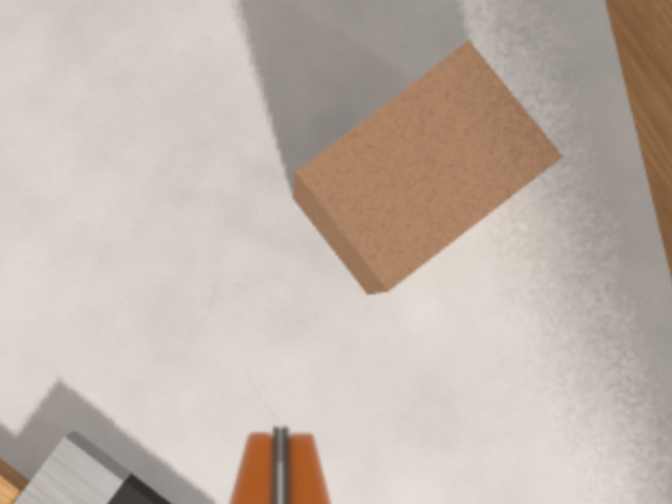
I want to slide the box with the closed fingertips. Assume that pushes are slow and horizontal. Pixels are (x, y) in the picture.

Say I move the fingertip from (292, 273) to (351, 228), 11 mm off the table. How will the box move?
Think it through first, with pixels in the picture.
In the picture, it goes mostly right.
The center of mass is at (413, 179). Projected to the push's height, it's at (405, 187).
The push's line passes through the center of mass.
Pushing right, through the center of mass, slides it with almost no turn.
Answer: It slides along with almost no turn.
